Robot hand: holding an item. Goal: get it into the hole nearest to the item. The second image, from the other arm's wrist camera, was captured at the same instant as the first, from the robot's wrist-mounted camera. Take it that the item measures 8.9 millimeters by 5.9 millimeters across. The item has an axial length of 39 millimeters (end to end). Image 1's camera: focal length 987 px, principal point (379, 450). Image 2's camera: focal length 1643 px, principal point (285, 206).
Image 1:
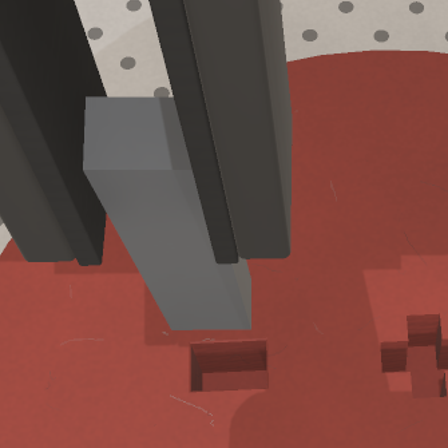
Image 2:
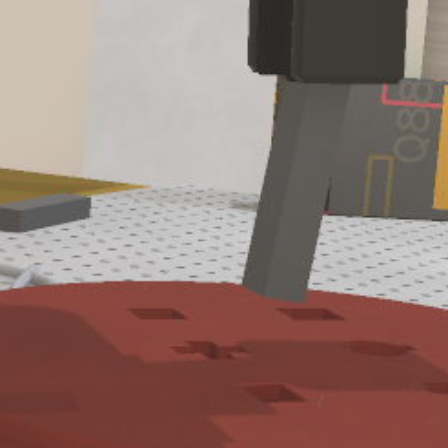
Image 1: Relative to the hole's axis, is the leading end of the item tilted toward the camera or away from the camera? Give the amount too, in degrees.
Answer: away, 8°
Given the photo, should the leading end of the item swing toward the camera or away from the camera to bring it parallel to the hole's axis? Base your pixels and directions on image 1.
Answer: toward
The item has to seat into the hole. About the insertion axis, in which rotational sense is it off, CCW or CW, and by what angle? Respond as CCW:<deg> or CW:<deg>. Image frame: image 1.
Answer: CW:2
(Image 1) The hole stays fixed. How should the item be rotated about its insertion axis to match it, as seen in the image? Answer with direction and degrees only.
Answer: counterclockwise 2 degrees
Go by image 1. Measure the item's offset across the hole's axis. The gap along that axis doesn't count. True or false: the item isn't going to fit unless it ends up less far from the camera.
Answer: True
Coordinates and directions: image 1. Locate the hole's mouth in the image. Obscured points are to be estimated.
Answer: (228, 364)
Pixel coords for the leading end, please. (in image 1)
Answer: (211, 304)
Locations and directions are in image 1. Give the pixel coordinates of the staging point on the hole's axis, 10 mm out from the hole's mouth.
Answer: (216, 330)
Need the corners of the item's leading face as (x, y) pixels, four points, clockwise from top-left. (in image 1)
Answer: (172, 280), (251, 279), (251, 329), (171, 330)
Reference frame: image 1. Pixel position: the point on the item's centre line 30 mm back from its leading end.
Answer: (164, 184)
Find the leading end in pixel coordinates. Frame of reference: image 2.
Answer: (272, 294)
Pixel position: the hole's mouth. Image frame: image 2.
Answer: (272, 392)
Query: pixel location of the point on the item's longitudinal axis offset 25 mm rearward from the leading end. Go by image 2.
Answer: (310, 114)
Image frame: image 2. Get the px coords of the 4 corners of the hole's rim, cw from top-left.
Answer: (237, 383), (281, 383), (308, 401), (263, 402)
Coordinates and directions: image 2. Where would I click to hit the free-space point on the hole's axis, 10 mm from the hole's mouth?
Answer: (278, 321)
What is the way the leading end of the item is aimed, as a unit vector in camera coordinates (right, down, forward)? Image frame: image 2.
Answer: [-0.21, 0.98, 0.06]
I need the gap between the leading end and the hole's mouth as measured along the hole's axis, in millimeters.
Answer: 13.8 mm
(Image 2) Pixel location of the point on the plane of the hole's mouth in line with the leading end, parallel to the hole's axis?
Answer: (263, 392)
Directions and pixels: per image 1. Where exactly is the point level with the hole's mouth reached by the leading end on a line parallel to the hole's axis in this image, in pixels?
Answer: (228, 355)
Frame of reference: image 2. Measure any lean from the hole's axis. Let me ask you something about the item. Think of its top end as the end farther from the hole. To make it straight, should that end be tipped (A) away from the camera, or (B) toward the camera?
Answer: B
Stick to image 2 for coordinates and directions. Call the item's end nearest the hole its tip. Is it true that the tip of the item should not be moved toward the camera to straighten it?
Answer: Yes
